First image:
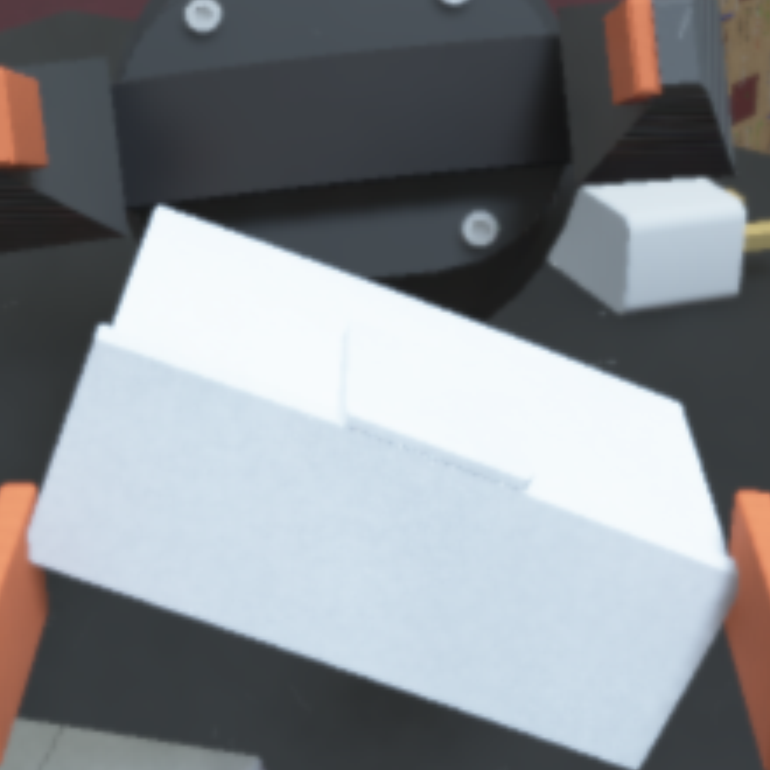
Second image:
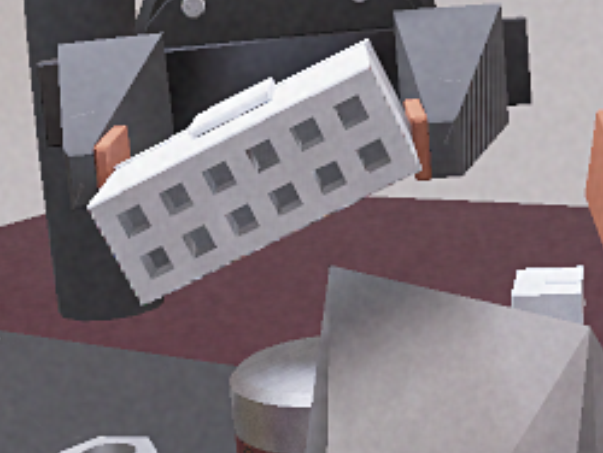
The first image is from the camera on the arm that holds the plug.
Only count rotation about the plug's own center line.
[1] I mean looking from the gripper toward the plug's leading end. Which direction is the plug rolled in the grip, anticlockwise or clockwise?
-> Clockwise
